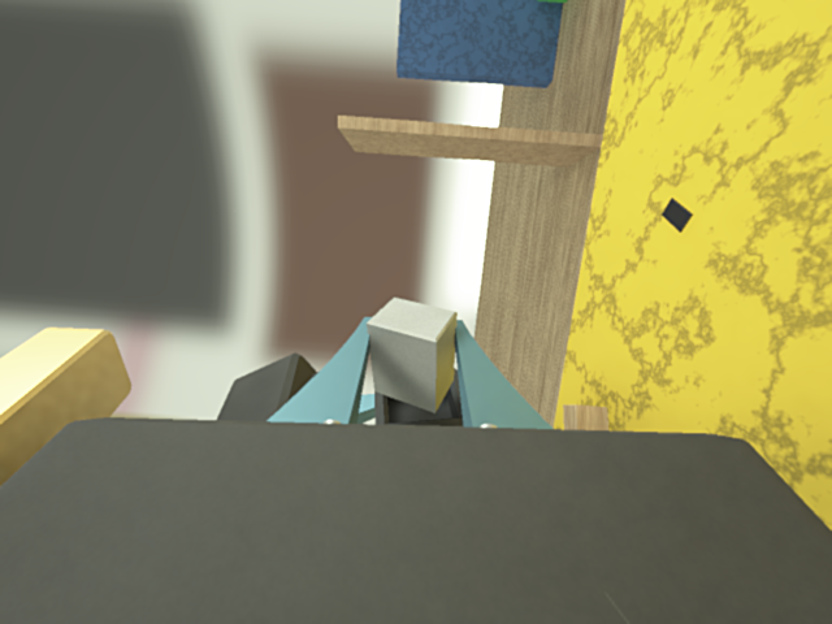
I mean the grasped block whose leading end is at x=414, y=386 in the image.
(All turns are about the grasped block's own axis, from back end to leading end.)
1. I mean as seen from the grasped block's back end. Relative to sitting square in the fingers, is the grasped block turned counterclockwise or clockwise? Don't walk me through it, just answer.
clockwise
